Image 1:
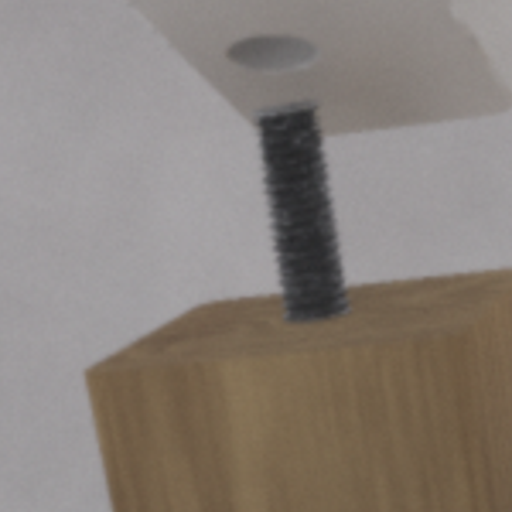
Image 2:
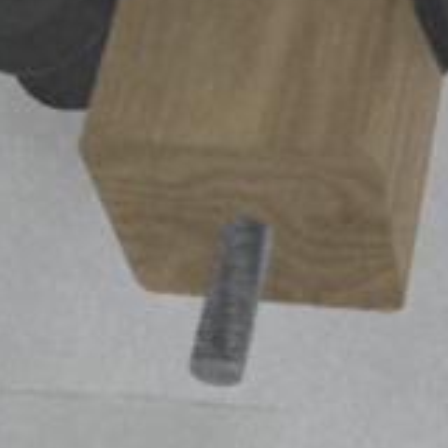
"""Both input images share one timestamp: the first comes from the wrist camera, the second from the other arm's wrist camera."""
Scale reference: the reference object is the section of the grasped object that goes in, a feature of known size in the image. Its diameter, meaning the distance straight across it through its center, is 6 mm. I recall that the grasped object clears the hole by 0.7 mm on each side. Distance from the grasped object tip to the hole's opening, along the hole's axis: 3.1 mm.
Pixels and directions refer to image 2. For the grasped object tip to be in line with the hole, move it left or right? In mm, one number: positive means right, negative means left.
-1.1

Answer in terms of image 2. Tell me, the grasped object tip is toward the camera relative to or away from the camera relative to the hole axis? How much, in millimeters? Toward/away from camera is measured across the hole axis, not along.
away, 3.2 mm

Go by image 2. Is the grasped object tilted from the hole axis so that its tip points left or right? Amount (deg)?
left, 6 deg

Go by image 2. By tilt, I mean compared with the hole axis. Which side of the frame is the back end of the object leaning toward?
Right

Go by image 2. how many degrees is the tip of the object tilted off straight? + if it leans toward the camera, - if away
+26°

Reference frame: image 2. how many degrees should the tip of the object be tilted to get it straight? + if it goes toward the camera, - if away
-26°
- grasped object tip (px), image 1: [284, 106]
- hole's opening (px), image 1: [273, 54]
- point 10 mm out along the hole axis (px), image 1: [274, 172]
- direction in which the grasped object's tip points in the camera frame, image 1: [-0.15, -0.95, -0.27]
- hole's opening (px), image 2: [201, 403]
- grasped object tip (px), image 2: [215, 374]
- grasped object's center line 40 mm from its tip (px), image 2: [286, 58]
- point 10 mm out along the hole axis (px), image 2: [210, 306]
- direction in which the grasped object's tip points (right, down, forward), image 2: [-0.21, 0.92, -0.33]
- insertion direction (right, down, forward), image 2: [-0.09, 0.99, 0.11]
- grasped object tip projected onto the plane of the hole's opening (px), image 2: [212, 404]
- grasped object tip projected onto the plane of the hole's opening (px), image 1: [284, 70]

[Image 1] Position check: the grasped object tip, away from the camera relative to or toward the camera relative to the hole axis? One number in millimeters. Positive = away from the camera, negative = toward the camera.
3.3

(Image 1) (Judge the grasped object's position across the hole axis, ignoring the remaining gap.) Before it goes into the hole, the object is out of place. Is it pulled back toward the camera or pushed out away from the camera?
Pushed out
